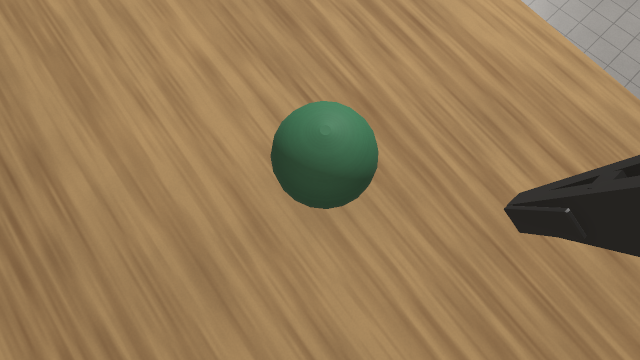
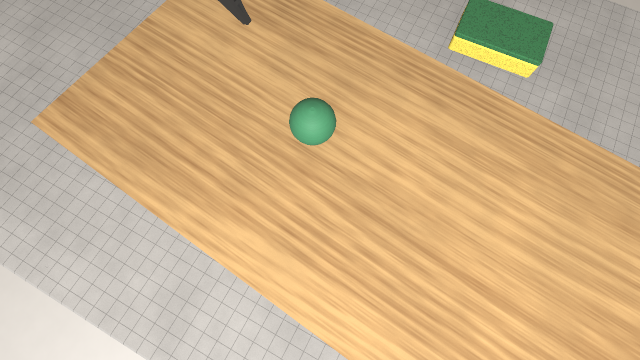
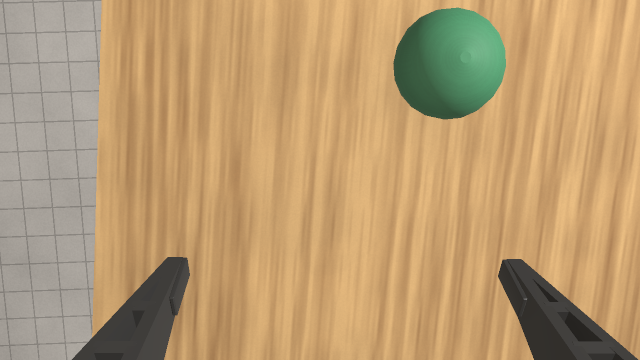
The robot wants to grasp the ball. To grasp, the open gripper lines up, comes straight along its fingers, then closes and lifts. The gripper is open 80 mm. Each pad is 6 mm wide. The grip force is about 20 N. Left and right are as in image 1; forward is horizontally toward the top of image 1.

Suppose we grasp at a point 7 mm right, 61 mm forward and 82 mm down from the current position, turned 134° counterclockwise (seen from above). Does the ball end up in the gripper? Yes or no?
No
